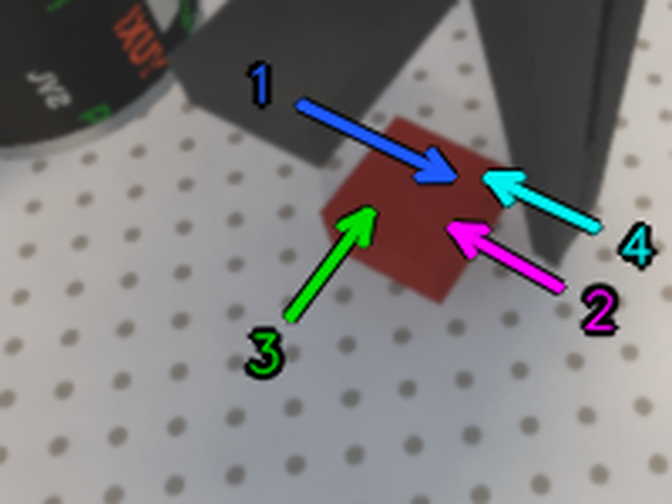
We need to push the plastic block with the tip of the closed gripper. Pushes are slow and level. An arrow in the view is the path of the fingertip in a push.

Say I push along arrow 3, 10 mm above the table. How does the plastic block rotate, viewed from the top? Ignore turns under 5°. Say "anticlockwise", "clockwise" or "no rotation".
clockwise
